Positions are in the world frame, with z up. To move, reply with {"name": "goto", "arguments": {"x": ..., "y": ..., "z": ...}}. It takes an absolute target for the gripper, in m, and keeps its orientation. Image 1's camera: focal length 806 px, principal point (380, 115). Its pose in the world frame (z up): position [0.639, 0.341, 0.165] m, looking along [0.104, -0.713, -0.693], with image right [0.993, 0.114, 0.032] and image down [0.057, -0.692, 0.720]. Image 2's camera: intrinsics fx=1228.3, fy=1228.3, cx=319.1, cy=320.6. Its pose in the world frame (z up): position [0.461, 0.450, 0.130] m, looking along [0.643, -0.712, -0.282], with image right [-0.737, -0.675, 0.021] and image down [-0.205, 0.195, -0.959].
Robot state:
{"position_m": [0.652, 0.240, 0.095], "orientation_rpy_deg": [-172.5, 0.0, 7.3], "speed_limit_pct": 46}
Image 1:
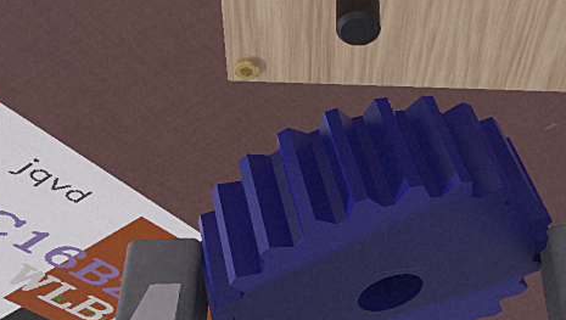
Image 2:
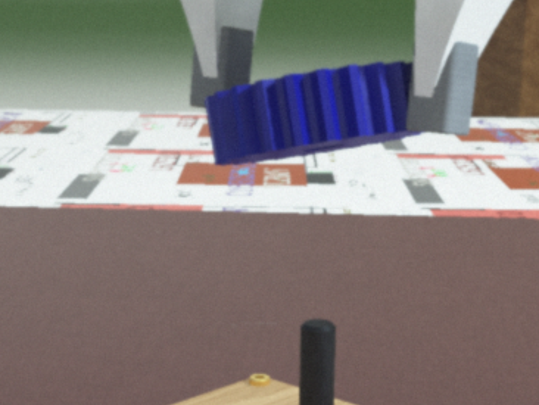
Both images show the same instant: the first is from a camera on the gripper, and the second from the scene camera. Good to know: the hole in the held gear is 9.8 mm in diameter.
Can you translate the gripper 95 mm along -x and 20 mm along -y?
{"name": "goto", "arguments": {"x": 0.557, "y": 0.220, "z": 0.095}}
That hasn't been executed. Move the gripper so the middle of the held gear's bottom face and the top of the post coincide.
{"name": "goto", "arguments": {"x": 0.652, "y": 0.241, "z": 0.053}}
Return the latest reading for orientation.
[-172.5, 0.0, 7.3]
